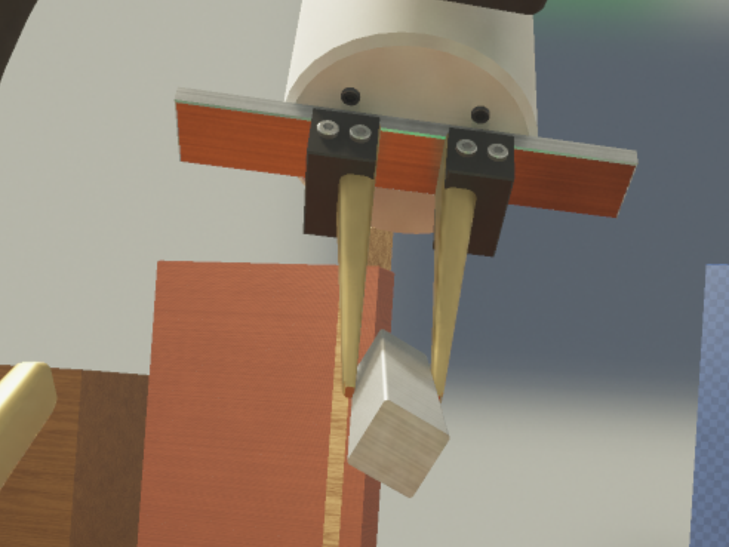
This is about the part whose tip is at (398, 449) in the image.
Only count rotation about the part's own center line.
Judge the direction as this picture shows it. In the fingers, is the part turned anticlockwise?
No
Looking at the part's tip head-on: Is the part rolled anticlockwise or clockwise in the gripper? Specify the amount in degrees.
Clockwise, 25°
